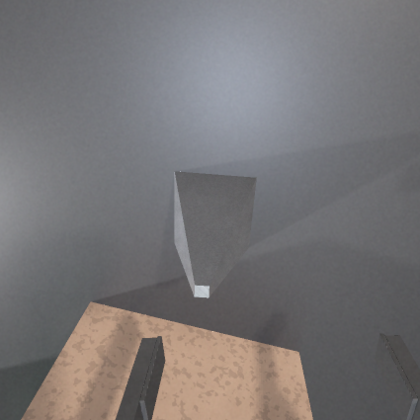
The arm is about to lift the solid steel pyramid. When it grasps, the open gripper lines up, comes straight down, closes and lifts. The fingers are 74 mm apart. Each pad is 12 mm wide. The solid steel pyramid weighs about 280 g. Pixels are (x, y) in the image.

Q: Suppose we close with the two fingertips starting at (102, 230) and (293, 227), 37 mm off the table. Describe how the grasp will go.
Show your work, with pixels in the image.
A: Way in: clear.
The fingers overlap it by 19 mm from their tips.
Width at the pads: 18 mm
Once gripped, the pads press on it about 15° from head-on.
Weight: about 280 g
Center of mass: (211, 228), 7 mm horizontally from the middle of where it's gripped
The pads can hold that.
Answer: It's held firmly, and lifts cleanly.
